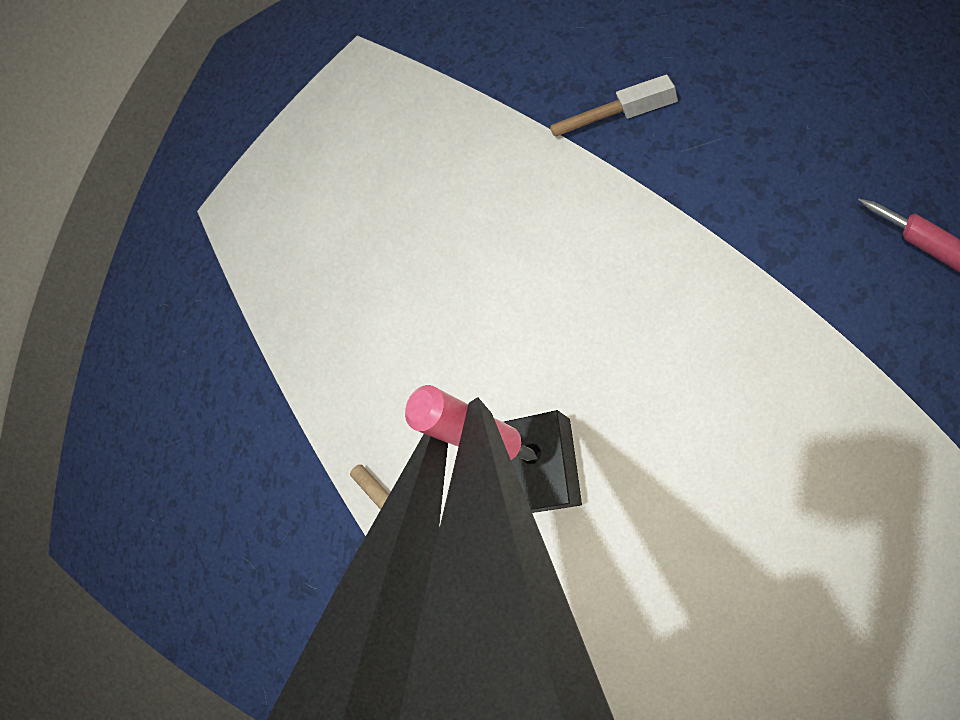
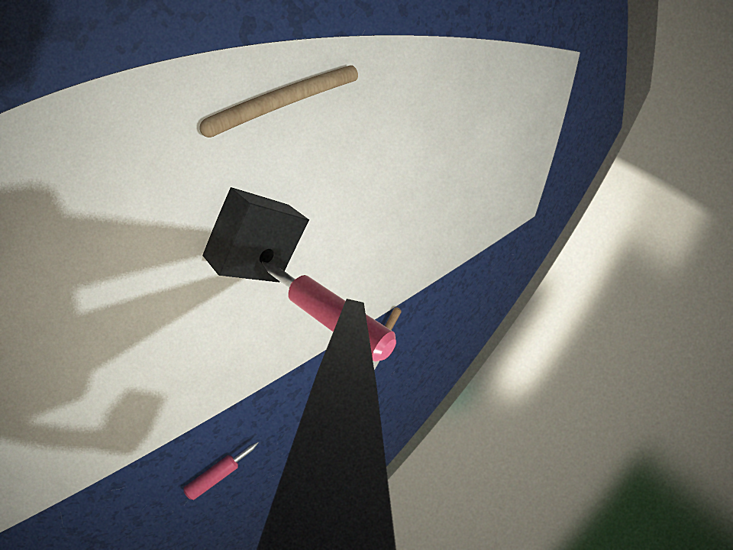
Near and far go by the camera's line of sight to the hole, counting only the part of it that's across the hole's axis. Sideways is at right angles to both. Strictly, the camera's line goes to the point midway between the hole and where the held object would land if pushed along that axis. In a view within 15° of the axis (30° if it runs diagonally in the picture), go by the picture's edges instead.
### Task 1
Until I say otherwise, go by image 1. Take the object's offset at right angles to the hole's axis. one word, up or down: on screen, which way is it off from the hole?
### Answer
down
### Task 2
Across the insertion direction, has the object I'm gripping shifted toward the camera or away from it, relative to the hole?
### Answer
It has shifted toward the camera.
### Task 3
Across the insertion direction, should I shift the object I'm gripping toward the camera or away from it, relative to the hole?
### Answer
I should shift it away from the camera.
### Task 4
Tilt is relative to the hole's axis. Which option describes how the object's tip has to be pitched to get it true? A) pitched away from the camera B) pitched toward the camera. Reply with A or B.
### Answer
A
